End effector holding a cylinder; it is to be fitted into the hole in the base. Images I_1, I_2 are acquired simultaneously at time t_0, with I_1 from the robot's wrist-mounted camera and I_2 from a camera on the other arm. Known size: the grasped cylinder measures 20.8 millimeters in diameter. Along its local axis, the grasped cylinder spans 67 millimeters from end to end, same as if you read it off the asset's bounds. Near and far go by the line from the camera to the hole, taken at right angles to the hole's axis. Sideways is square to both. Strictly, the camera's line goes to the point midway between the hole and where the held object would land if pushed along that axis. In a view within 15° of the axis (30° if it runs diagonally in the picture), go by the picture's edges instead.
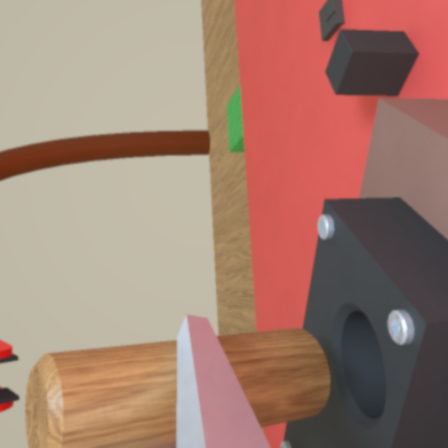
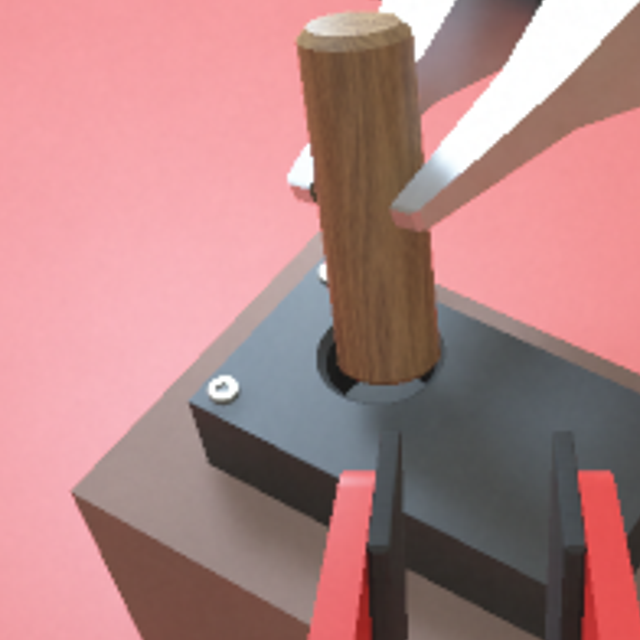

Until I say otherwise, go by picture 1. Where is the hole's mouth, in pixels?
(355, 363)
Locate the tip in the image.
(306, 370)
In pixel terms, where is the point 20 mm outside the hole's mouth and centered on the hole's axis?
(273, 369)
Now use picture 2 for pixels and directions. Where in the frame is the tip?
(390, 366)
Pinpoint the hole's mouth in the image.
(380, 354)
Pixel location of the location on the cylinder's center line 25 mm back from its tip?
(377, 249)
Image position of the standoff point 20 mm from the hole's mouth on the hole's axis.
(371, 287)
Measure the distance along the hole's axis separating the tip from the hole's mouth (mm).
8.4
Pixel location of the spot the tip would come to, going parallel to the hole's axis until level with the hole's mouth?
(393, 393)
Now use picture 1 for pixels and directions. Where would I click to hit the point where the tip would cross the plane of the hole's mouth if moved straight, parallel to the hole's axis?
(337, 367)
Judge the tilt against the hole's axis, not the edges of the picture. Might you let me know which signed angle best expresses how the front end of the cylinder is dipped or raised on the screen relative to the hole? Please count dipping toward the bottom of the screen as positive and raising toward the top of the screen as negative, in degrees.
-3°
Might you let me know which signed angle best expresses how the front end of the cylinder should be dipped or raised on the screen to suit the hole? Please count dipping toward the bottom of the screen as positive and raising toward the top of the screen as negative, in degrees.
+3°
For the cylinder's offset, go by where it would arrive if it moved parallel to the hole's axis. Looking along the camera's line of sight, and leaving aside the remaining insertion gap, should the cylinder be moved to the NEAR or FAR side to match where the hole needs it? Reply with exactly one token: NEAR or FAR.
NEAR
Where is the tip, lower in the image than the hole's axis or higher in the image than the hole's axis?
lower
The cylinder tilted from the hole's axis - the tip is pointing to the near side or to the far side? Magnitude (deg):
22° to the far side
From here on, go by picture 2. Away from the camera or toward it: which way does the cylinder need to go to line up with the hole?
away
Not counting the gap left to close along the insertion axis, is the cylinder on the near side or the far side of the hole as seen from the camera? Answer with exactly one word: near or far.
near
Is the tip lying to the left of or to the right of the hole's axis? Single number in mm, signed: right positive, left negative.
1.7
